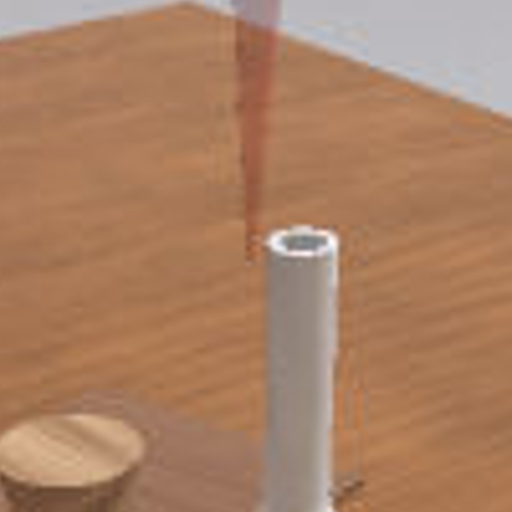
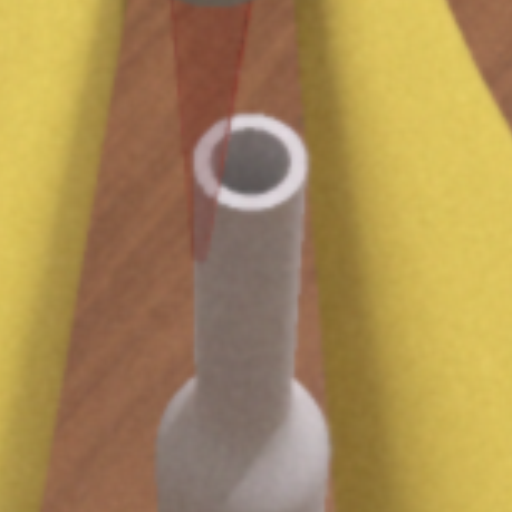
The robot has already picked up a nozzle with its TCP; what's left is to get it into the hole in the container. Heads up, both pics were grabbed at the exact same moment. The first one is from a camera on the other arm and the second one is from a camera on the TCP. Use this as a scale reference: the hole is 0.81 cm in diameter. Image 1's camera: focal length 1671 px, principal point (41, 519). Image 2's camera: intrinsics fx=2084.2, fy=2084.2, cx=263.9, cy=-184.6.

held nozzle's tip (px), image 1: (250, 256)
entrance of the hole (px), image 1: (302, 241)
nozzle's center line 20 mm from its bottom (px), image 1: (253, 133)
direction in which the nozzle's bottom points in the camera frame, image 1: [0.05, 0.83, 0.55]
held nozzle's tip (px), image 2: (199, 255)
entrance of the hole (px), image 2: (250, 161)
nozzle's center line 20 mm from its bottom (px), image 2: (205, 139)
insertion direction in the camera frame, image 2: [-0.02, 0.69, 0.72]
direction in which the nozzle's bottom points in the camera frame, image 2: [-0.05, 0.67, 0.74]
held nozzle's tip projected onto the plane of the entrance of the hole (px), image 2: (199, 264)
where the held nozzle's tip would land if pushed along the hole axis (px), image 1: (250, 266)
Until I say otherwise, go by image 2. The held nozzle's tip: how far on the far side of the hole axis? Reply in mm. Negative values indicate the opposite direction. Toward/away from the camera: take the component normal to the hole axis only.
-11.9
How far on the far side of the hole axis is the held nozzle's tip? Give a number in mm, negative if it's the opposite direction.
-11.9
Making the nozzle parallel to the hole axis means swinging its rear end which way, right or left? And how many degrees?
1° left
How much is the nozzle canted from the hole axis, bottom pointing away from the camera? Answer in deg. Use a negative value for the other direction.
2
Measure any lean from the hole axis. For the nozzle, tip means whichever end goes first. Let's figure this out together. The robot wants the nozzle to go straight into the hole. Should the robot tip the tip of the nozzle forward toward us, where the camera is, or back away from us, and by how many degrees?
Forward toward us, 2 degrees.
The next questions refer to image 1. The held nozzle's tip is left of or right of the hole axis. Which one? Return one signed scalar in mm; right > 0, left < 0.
-8.1
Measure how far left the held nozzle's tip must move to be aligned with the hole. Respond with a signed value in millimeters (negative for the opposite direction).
-8.1
